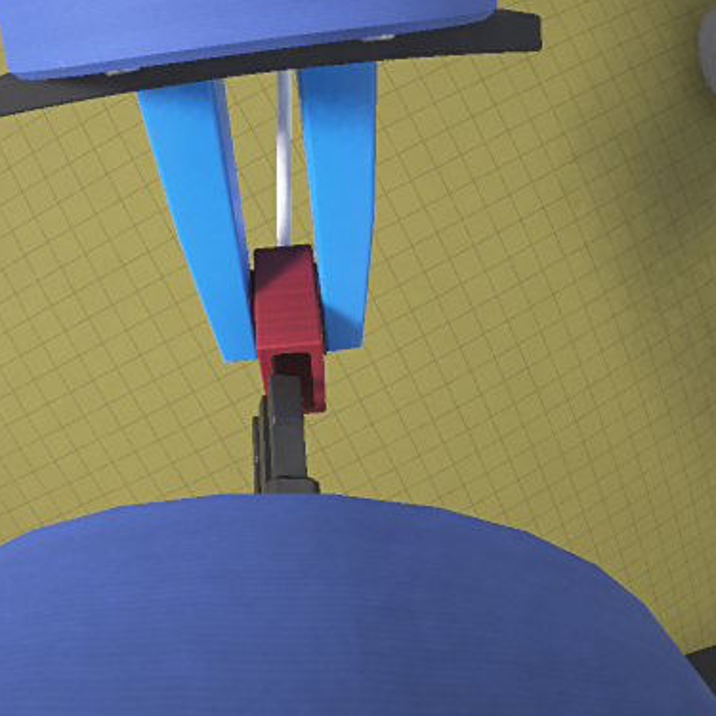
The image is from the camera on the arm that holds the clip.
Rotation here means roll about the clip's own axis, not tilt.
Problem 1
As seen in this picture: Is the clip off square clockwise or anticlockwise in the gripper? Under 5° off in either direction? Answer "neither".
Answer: clockwise

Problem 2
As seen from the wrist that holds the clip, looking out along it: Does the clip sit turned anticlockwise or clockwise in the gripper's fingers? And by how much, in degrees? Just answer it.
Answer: 17° clockwise

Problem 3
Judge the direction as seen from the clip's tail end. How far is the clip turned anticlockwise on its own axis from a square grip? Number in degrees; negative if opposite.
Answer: -17
